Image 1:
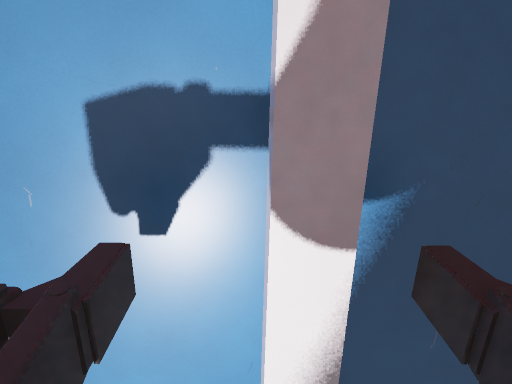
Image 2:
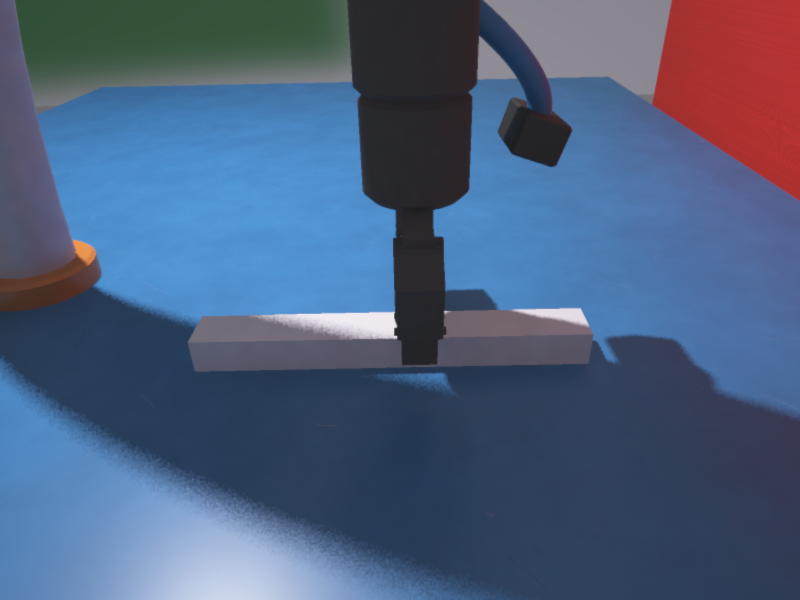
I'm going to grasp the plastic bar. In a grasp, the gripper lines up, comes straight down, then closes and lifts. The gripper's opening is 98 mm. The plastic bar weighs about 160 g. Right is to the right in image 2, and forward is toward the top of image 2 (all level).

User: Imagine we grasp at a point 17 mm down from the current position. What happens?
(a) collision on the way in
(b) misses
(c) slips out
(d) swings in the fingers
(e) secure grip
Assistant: e
